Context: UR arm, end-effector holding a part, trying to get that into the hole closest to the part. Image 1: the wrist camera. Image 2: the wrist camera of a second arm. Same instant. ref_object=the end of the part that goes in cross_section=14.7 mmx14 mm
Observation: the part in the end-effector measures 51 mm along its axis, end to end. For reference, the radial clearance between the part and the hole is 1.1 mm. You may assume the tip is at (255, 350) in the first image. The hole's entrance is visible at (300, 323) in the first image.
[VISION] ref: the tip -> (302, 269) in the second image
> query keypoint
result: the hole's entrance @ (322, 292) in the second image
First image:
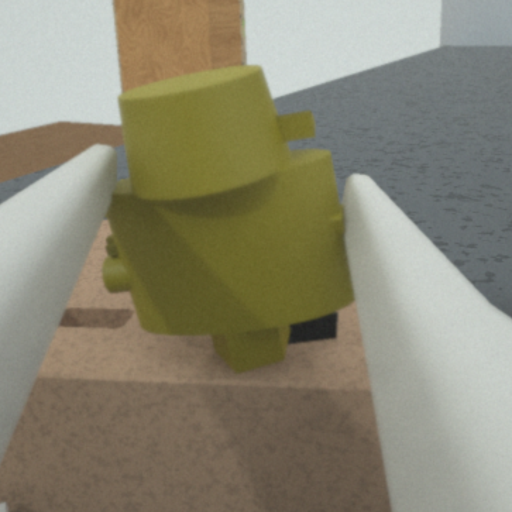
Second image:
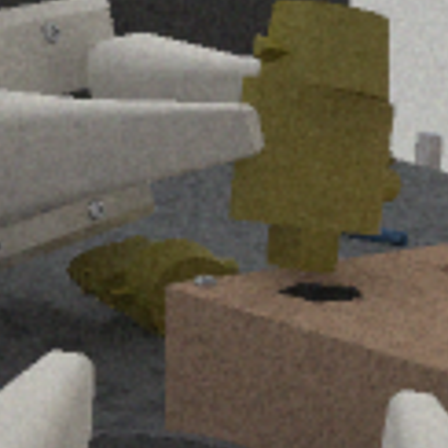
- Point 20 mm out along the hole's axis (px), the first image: (298, 232)
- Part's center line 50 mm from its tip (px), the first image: (191, 87)
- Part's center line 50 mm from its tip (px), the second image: (331, 17)
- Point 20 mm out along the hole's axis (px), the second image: (327, 189)
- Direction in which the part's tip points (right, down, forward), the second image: [-0.13, 0.97, 0.18]
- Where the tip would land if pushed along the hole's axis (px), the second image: (301, 275)
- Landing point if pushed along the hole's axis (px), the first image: (255, 356)
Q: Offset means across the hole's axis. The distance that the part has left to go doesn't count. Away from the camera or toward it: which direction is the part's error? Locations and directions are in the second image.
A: Away from the camera.
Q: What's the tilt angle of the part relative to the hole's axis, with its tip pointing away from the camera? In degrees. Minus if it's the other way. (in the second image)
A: -9
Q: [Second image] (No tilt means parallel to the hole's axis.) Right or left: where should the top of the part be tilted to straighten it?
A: left
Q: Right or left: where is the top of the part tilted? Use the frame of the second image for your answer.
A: right
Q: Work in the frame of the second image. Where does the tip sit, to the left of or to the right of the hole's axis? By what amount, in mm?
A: Left, 4.2 mm
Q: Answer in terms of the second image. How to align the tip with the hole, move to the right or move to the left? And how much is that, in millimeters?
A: Right, 4.2 mm
